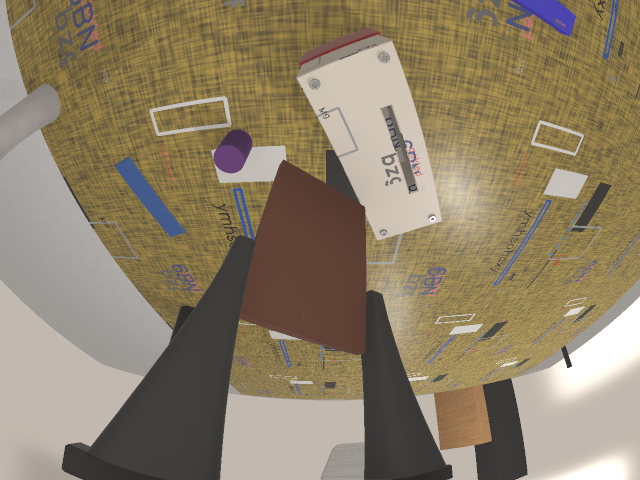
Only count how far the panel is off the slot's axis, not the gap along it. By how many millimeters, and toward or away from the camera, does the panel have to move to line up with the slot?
9.2 mm toward the camera.

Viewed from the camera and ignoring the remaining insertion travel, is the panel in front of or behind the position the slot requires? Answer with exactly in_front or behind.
behind

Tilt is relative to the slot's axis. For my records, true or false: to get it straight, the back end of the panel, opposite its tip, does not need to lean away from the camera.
True

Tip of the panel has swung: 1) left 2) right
2

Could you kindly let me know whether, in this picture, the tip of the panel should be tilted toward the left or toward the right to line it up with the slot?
The tip should be tilted toward the left.

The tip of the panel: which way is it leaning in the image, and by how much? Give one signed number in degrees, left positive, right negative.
-5°

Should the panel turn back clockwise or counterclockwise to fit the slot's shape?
clockwise

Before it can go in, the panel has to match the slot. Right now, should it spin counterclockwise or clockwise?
clockwise

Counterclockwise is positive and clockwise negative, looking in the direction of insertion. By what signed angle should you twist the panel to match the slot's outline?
-31°

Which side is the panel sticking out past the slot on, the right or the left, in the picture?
left
